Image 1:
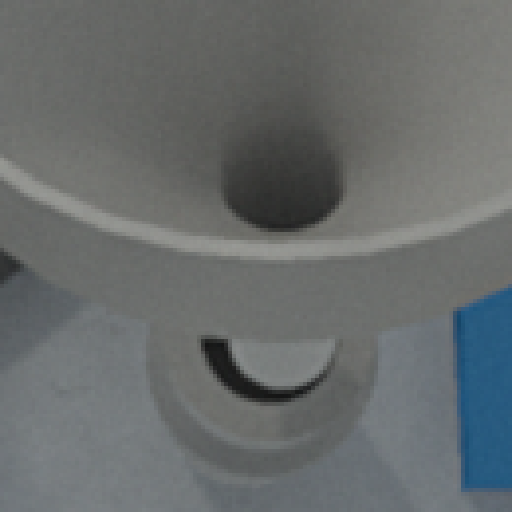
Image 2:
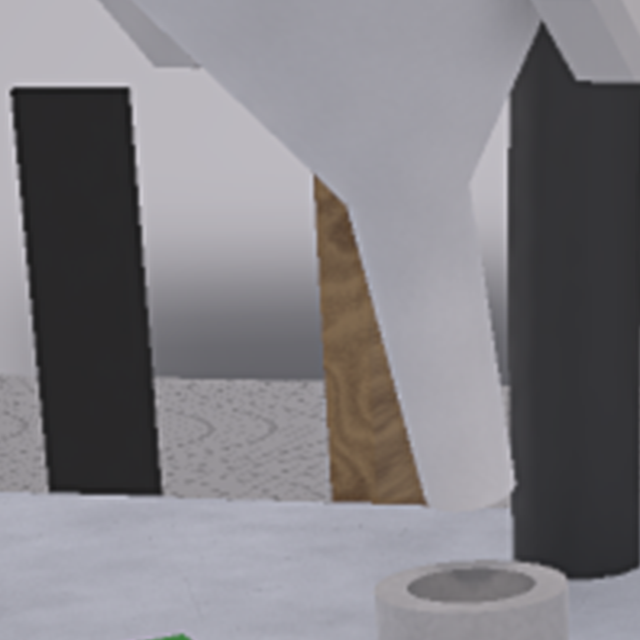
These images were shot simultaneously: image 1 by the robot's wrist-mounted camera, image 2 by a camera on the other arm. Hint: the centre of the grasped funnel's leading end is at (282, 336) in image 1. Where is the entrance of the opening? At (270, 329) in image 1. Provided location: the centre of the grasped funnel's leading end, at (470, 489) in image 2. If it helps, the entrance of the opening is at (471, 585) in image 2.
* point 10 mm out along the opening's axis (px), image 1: (274, 319)
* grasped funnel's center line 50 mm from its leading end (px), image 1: (282, 21)
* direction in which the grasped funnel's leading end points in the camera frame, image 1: [0.00, 0.59, 0.81]
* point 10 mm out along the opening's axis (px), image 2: (467, 483)
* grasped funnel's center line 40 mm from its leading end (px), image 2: (384, 78)
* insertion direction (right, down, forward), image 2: [0.01, 0.97, 0.23]
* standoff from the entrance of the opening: 9.1 mm
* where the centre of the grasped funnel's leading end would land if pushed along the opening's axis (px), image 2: (473, 580)
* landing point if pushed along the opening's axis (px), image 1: (278, 345)
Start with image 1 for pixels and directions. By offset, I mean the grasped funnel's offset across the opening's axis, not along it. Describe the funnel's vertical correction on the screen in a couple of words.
Move it up
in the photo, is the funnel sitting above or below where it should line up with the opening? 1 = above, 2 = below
2
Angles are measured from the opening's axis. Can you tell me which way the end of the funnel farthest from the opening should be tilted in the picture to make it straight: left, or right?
Right
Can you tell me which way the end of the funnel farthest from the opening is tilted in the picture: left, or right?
Left
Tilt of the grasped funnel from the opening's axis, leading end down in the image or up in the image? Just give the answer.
down
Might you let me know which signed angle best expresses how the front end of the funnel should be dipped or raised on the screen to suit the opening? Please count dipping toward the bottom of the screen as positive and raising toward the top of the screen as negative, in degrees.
-17.0°
